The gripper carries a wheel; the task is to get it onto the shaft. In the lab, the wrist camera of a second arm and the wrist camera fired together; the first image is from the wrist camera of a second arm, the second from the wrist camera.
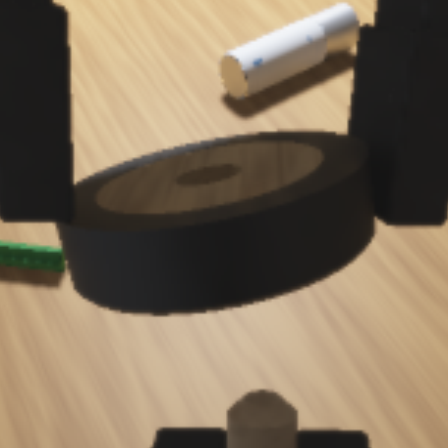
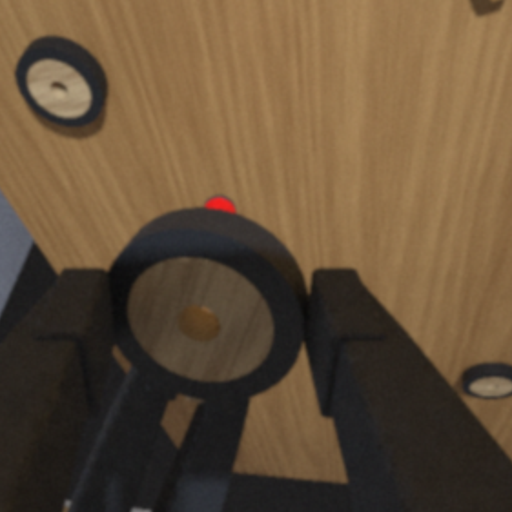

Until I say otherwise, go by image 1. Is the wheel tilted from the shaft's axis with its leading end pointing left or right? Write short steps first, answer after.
Leading end at (223, 254)
10 mm back along its center line: (207, 168)
If it were straight, that would be at (222, 165)
The difference has a component of 15.6 px left
At about 8.97 px/mm, that's 15.6 / 8.97 = 1.7 mm
Its tail end leans asin(1.7 / 10) = 10° that way, so its leading end points right
So: right

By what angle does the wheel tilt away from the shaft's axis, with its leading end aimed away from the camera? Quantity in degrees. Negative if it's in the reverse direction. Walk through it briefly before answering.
If it were straight, the wheel would be seen about 75° from end-on
It's seen about 72° from end-on
Its tail end leans 75 - 72 = 3° toward the camera, so its leading end points away from the camera
So: 3

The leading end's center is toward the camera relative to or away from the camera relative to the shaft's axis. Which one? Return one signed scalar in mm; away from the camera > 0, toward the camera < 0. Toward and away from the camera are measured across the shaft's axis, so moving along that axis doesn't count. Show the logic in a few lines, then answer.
Image 1: leading end at (223, 254), shaft at (262, 397)
Image 2: leading end at (211, 295), shaft at (197, 396)
Let g be the gap along the axis, d the offset away from image 1's camera, and s the offset to the right in image 1
s ≈ -4.1 mm
In image 1 it looks 16.7 mm out along the axis: 0.91 g + 0.41 d + 0.01 s = 16.7
In image 2 it looks -18.7 mm out along the axis: 0.68 g - 0.72 d + 0.11 s = -18.7
Solving: g = 4.9 mm, d = 30.0 mm
So: 30.0
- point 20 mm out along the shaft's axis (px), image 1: (266, 169)
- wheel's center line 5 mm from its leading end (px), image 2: (204, 310)
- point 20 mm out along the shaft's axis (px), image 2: (188, 466)
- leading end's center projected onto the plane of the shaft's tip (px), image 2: (213, 282)
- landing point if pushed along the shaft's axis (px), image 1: (223, 295)
